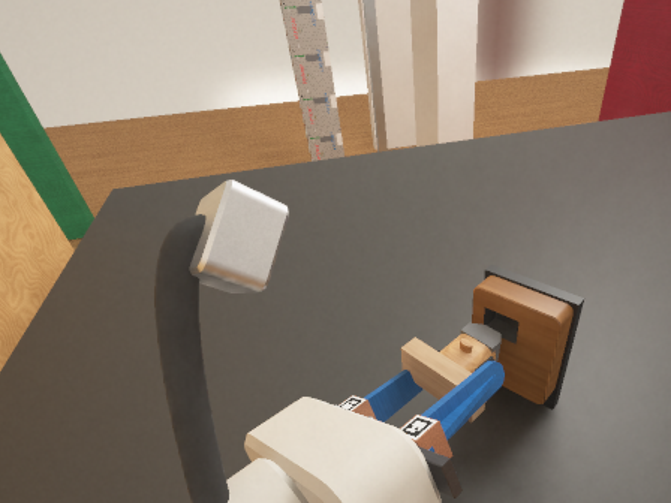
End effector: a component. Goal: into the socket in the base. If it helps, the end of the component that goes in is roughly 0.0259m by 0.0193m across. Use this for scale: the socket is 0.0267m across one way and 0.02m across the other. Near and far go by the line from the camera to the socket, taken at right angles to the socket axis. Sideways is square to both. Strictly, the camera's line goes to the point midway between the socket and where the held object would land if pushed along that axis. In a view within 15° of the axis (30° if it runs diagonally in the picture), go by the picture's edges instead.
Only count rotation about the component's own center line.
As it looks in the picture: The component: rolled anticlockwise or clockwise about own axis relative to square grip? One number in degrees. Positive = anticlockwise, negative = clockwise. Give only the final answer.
-29.4
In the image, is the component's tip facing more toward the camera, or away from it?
Away
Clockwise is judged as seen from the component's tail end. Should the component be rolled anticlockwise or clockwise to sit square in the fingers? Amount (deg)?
Anticlockwise, 29.4°
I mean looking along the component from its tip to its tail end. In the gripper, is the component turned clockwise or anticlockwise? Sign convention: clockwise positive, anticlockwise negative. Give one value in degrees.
-29.4
